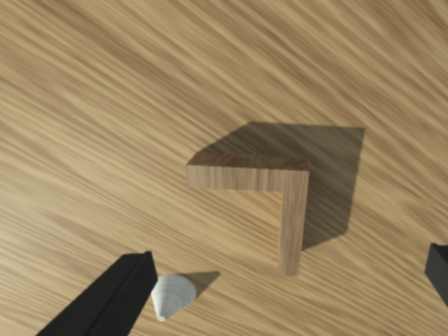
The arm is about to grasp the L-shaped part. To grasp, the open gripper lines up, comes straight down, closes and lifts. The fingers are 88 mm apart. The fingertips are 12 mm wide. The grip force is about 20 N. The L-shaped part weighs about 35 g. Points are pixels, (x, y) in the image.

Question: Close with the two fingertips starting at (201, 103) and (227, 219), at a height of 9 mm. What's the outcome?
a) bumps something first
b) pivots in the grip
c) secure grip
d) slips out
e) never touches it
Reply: c
